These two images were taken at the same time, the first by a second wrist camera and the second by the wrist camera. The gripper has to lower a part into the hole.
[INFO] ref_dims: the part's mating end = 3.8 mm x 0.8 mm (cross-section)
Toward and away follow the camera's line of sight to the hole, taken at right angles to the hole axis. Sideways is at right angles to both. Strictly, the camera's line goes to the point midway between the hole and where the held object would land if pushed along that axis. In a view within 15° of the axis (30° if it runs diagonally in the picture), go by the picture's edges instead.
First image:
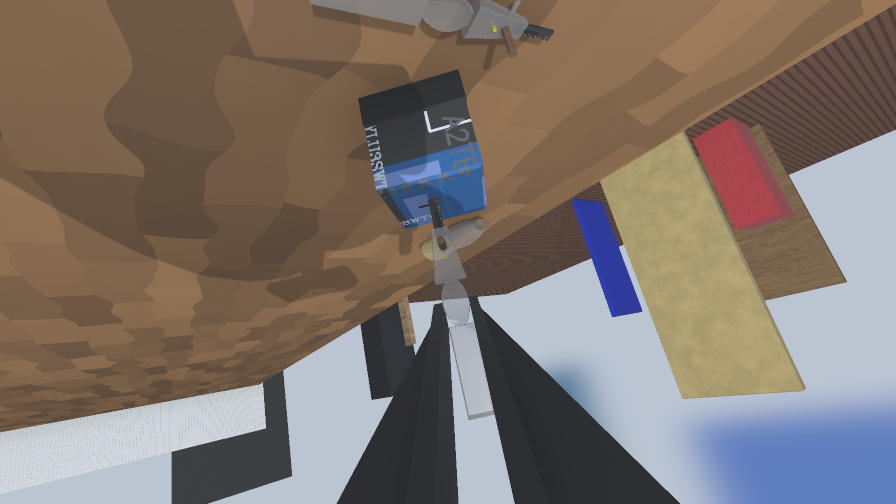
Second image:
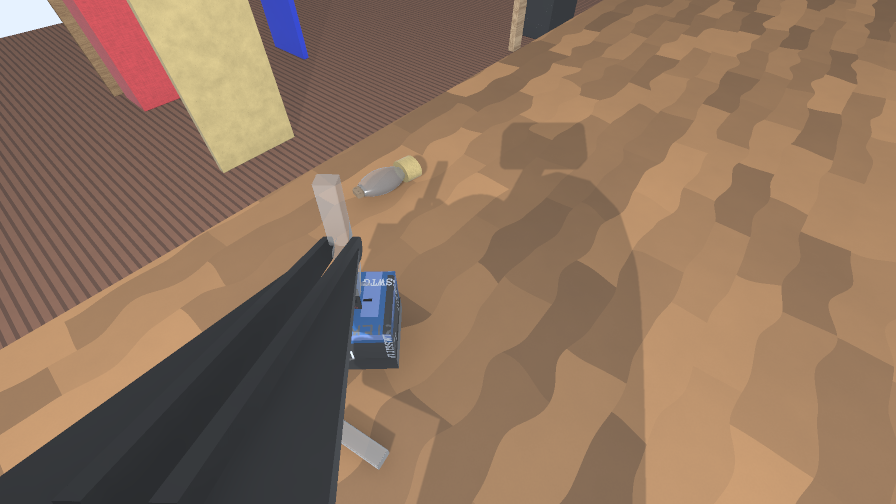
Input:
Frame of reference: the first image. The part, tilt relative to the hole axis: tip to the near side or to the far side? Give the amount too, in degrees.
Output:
5° to the near side
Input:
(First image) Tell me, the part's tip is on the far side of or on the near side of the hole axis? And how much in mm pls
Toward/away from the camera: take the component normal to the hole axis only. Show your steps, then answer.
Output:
The first image: tip at (432, 198), hole at (424, 206)
The second image: tip at (358, 308), hole at (367, 300)
Let g be the gap along the axis, d the offset away from the first image's camera, and s the offset to the right in the first image
s ≈ 3.7 mm
In the first image it looks -2.1 mm out along the axis: 0.91 g + 0.42 d - 0.01 s = -2.1
In the second image it looks -2.7 mm out along the axis: 0.57 g + 0.75 d + 0.33 s = -2.7
Solving: g = 0.2 mm, d = -5.4 mm
So: 5.4 mm to the near side
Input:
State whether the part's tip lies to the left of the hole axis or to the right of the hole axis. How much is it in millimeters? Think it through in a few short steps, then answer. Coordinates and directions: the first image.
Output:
Tip at (432, 198), hole at (424, 206)
Gap along the axis ≈ 0.2 mm
Pushed straight in, it lands at (432, 198)
Its miss has a component of 9.5 px right
Scale that way ≈ 2.58 px/mm
Offset = 9.5 / 2.58 = 3.7 mm
So: 3.7 mm right
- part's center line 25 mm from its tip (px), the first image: (446, 261)
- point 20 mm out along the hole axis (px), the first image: (434, 253)
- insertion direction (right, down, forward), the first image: [-0.21, -0.93, 0.29]
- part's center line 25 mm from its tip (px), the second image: (350, 276)
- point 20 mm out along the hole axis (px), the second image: (361, 277)
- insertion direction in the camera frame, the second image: [0.00, 0.65, 0.76]
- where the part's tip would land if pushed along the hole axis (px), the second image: (358, 308)
